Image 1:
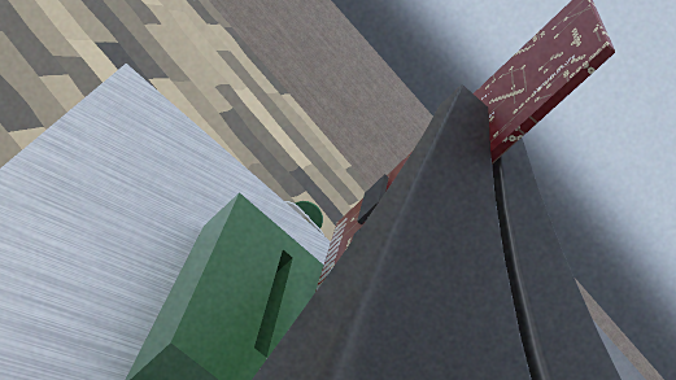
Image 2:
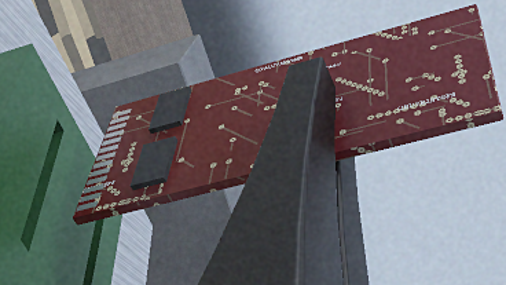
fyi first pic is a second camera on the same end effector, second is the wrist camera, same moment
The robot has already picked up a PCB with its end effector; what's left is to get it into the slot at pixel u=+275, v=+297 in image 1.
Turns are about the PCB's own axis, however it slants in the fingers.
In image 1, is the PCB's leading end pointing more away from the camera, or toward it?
Away
